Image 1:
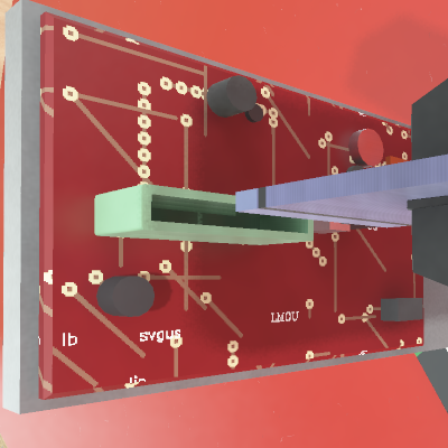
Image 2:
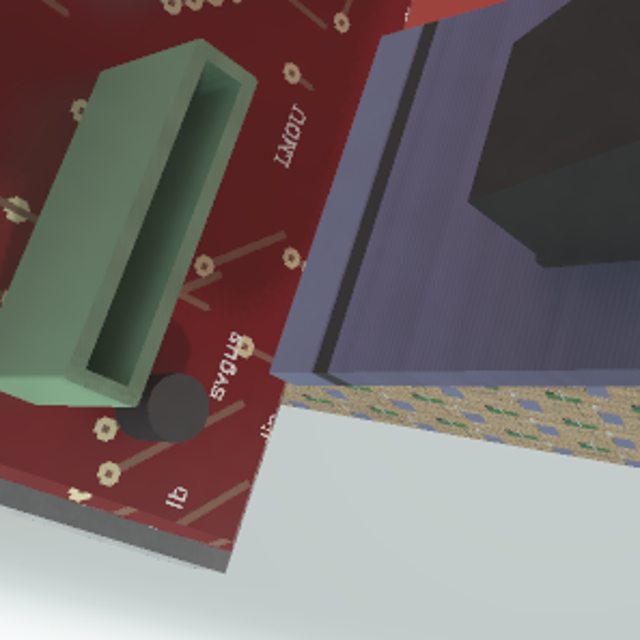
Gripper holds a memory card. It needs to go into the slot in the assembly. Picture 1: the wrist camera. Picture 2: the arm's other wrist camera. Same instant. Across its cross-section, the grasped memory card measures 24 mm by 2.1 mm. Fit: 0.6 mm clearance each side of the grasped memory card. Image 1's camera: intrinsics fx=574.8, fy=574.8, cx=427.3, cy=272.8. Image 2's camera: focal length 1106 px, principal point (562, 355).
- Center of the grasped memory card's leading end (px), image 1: (320, 212)
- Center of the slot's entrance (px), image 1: (239, 216)
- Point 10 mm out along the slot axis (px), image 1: (282, 210)
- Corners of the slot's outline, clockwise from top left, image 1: (151, 194), (307, 212), (307, 233), (151, 220)
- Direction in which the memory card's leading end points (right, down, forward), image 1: [-0.78, 0.02, 0.62]
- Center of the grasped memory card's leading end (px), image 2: (338, 204)
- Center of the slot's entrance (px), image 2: (168, 217)
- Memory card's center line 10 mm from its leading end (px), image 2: (452, 186)
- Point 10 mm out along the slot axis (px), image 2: (252, 203)
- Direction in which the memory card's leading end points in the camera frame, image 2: [-0.78, 0.02, 0.62]
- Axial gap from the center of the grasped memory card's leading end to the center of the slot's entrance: 17.9 mm
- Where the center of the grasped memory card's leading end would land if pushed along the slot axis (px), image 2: (177, 228)
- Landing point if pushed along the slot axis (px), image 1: (236, 222)
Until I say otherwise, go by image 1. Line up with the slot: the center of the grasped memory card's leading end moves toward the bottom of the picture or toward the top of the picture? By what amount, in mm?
Up, 0.9 mm
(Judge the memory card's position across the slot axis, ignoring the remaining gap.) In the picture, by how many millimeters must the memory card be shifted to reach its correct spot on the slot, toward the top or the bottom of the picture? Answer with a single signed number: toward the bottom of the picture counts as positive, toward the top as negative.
-0.9 mm
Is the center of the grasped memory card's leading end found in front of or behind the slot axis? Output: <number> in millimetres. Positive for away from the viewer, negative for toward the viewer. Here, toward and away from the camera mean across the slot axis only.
-0.6
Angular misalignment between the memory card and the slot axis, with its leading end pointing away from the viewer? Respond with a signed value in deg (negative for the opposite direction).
0
